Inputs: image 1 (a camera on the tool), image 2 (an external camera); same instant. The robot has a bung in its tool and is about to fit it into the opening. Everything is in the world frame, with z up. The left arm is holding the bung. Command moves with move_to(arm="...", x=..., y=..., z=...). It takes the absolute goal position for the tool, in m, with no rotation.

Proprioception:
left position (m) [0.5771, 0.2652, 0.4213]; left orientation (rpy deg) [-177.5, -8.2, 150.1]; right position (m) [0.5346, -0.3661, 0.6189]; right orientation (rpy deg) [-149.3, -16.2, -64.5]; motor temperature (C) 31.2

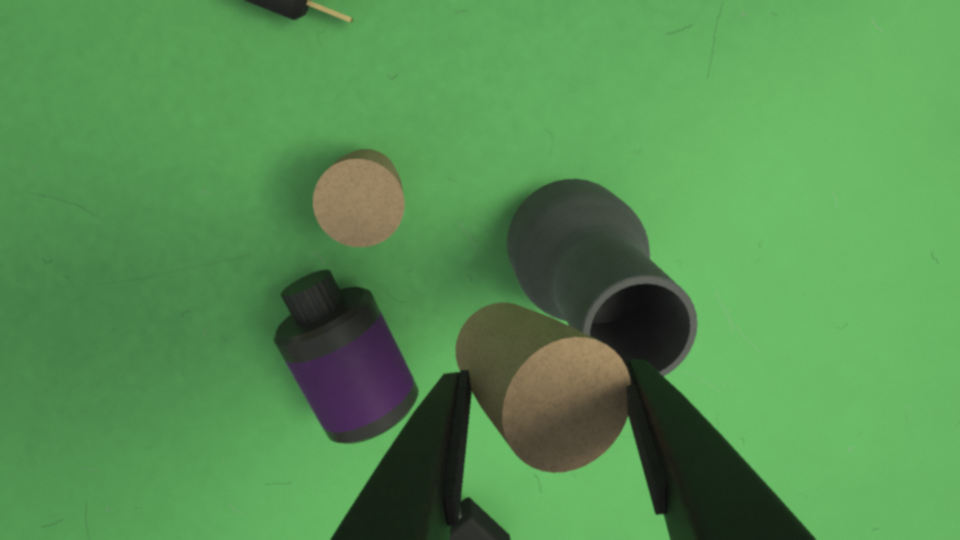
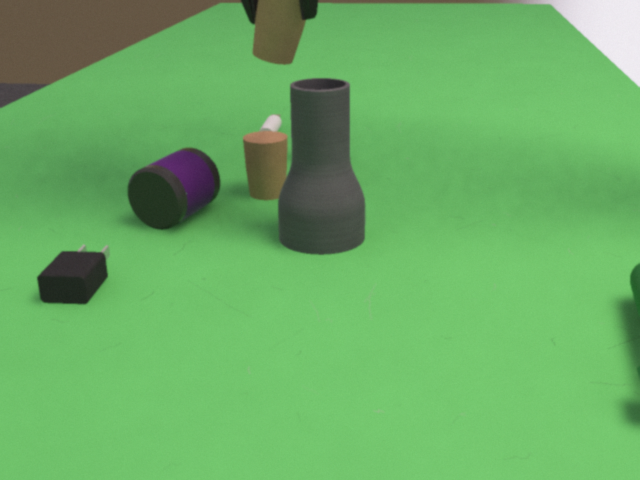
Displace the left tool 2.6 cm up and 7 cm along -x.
move_to(arm="left", x=0.5071, y=0.2652, z=0.4473)
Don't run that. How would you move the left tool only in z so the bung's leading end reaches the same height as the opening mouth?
move_to(arm="left", x=0.5771, y=0.2652, z=0.4119)
